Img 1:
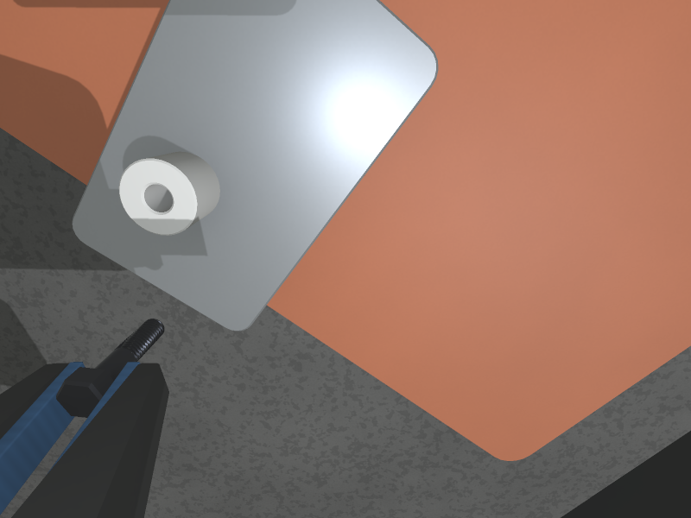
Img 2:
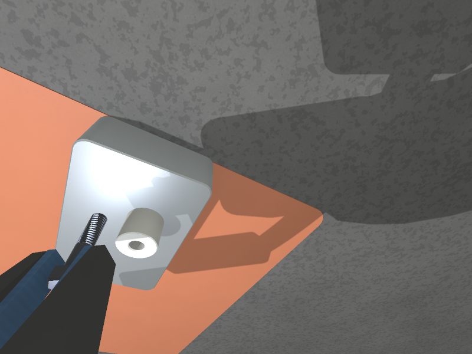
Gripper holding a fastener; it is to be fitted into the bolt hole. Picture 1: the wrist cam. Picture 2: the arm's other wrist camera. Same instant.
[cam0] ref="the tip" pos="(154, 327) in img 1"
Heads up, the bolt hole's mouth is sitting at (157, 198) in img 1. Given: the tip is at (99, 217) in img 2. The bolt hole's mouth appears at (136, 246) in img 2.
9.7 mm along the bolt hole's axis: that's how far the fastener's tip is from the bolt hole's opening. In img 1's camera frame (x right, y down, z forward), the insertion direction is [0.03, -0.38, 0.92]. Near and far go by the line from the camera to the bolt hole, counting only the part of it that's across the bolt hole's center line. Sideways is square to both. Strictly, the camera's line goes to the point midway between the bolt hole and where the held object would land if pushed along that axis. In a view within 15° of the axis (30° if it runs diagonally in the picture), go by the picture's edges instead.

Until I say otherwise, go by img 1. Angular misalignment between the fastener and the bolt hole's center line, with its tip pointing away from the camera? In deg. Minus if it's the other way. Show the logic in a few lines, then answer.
If it were straight, the fastener would be seen about 44° from end-on
It's seen about 42° from end-on
Its rear end leans 44 - 42 = 2° toward the camera, so its tip points away from the camera
=> 2
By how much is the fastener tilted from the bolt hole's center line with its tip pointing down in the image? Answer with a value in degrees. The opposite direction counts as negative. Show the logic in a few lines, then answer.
Tip at (154, 327)
20 mm back along its center line: (95, 386)
If it were straight, that would be at (96, 389)
The difference has a component of 3.3 px up in the image
At about 5.64 px/mm, that's 3.3 / 5.64 = 0.6 mm
Its rear end leans asin(0.6 / 20) = 2° that way, so its tip points down in the image
=> 2
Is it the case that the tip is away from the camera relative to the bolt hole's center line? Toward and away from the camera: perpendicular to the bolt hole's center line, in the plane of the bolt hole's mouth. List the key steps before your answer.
Img 1: tip at (154, 327), bolt hole at (157, 198)
Img 2: tip at (99, 217), bolt hole at (136, 246)
Let g be the gap along the axis, d the offset away from img 1's camera, and s the offset downward in img 1
s ≈ 22.3 mm
In img 1 it looks 15.0 mm out along the axis: 0.53 g + 0.82 d - 0.19 s = 15.0
In img 2 it looks -6.3 mm out along the axis: 0.81 g - 0.54 d - 0.22 s = -6.3
Solving: g = 9.7 mm, d = 17.2 mm
=> Yes
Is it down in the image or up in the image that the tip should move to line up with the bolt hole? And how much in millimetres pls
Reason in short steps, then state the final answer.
Tip at (154, 327), bolt hole at (157, 198)
Gap along the axis ≈ 9.7 mm
Pushed straight in, it lands at (174, 306)
Its miss has a component of 96.5 px down in the image
Scale that way ≈ 4.32 px/mm
Offset = 96.5 / 4.32 = 22.3 mm
=> Up, 22.3 mm
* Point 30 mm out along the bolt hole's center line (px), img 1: (51, 244)
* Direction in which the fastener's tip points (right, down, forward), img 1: [0.03, -0.35, 0.94]
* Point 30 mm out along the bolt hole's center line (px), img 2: (111, 319)
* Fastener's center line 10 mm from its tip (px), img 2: (86, 242)
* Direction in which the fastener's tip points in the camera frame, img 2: [-0.05, -0.62, 0.78]
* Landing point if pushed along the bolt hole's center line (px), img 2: (110, 198)
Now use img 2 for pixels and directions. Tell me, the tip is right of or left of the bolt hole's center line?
Left
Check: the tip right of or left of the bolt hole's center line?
Left
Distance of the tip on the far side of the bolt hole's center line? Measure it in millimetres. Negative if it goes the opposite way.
-23.0
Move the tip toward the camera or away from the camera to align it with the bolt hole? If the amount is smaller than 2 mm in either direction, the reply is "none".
Away
